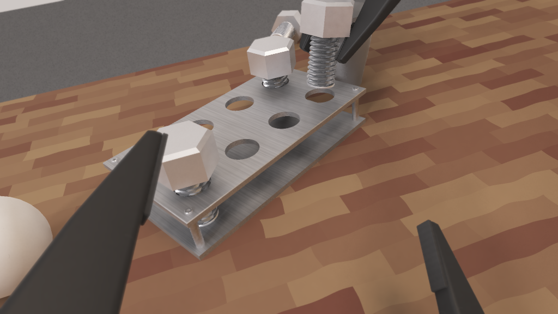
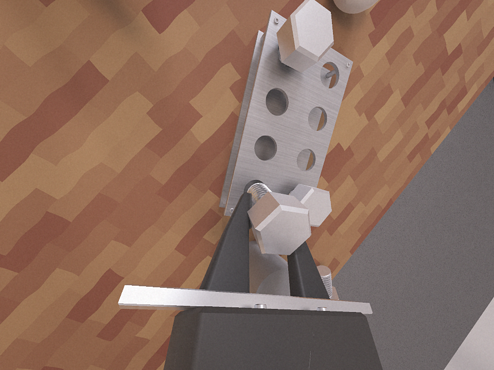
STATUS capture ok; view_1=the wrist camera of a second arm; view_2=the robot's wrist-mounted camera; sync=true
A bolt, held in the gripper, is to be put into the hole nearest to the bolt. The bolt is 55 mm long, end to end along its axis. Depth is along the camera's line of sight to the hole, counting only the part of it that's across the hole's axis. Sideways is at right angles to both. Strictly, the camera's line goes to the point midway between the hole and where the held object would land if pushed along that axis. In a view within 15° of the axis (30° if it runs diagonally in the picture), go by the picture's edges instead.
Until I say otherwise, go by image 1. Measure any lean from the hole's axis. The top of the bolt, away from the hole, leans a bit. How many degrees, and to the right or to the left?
9° to the right
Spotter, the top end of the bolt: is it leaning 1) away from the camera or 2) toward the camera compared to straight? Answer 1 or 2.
1
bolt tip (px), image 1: (320,84)
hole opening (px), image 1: (319,95)
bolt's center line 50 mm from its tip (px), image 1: (328,7)
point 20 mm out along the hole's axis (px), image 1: (318,69)
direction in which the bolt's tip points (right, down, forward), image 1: [-0.05, 0.86, 0.51]
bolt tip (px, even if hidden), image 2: (257,193)
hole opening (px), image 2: (255,191)
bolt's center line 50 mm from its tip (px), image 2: (282,228)
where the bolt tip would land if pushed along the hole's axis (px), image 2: (253,191)
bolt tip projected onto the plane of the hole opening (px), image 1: (321,95)
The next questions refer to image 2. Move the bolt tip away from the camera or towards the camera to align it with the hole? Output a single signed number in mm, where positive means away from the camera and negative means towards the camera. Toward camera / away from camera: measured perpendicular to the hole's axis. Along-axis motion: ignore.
1.2
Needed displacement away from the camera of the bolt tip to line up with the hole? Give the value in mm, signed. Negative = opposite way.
1.2
